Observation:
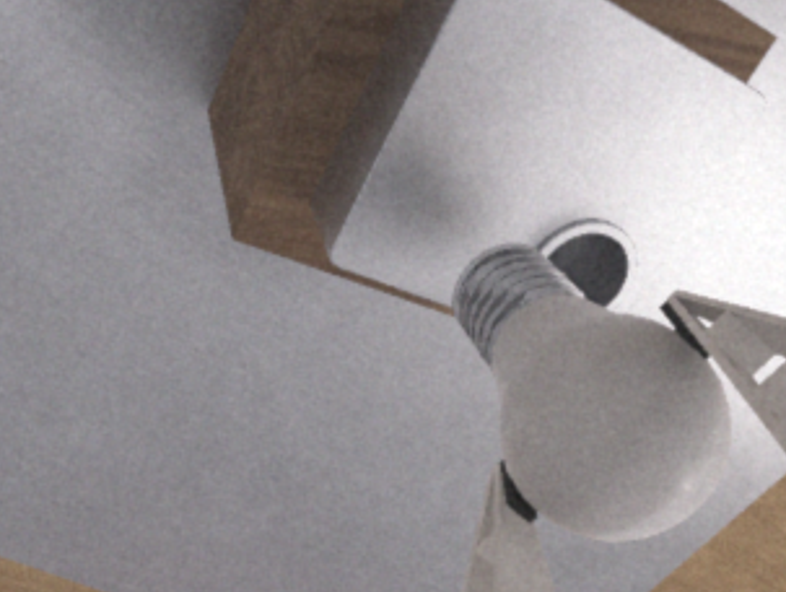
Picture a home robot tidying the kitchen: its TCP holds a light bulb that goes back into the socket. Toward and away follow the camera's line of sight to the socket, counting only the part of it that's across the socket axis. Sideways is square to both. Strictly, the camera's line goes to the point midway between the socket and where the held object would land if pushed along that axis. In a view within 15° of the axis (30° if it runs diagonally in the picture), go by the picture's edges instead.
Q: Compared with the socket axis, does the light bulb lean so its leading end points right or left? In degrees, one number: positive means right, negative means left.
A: -3
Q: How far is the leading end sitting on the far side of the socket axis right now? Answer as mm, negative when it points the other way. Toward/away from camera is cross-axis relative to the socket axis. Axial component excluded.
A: -27.5
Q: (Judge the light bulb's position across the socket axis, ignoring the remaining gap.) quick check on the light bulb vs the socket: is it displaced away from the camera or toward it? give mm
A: toward the camera, 27.5 mm
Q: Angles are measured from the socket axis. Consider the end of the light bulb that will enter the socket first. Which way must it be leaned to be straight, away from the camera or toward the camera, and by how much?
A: Away from the camera, 2°
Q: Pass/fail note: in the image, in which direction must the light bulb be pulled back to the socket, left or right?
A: Right
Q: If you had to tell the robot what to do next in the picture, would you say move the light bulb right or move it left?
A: I'd say move it right.
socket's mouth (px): (582, 278)
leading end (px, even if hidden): (501, 289)
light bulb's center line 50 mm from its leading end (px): (602, 415)
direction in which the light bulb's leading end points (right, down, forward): [-0.31, -0.54, 0.78]
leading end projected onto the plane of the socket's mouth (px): (475, 252)
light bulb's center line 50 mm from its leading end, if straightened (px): (588, 417)
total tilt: 3°
